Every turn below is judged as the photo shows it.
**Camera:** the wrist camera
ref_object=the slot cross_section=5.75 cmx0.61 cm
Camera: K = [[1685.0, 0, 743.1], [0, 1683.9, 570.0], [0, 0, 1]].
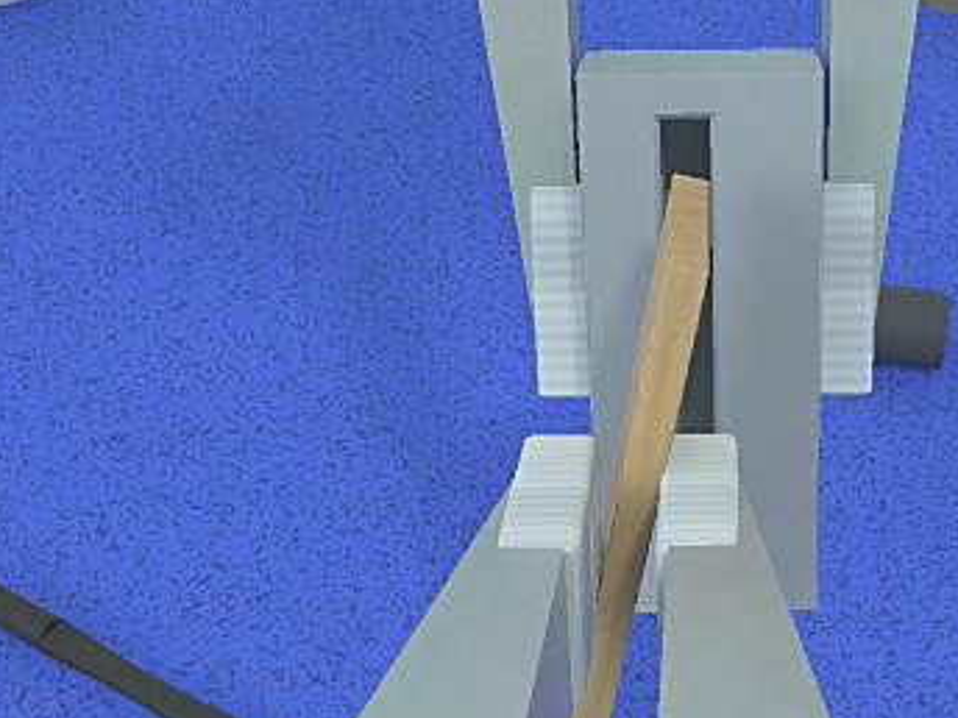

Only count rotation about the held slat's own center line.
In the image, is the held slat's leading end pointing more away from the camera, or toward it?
Away

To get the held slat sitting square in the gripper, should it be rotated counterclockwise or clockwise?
Counterclockwise

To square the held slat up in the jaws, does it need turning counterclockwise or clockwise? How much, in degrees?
Counterclockwise, 12.9°
